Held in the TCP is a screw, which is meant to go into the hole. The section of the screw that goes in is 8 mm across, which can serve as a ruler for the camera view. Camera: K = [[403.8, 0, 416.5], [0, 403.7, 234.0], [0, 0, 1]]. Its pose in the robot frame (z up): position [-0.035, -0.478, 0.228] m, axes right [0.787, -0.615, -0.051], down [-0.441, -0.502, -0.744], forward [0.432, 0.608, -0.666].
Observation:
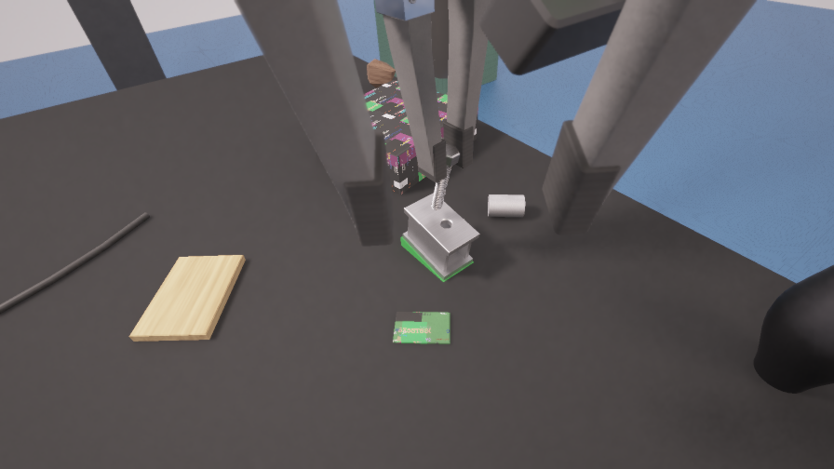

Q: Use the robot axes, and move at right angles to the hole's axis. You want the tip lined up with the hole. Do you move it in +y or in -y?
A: -y
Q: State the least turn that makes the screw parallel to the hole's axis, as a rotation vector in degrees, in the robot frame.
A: [-1, -4, -1]
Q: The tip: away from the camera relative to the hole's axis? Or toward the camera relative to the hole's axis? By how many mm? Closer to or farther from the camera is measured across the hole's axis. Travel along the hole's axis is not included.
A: Away, 7 mm
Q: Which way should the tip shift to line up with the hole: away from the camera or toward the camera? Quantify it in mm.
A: Toward, 7 mm
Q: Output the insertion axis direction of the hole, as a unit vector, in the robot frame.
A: [0.00, 0.18, -0.98]
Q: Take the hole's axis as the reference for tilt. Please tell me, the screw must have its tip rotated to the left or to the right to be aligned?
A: To the right.
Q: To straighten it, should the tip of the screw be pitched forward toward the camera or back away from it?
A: The tip should be pitched back away from the camera.
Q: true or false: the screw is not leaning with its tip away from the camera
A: true
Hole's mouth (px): (446, 223)
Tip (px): (436, 206)
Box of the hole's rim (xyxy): [440, 219, 452, 227]
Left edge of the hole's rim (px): (440, 222)
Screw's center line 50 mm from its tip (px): (449, 150)
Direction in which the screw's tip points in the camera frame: [-0.13, 0.66, 0.74]
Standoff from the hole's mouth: 9 mm
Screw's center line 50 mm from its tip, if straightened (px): (444, 151)
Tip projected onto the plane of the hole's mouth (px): (435, 215)
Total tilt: 4°
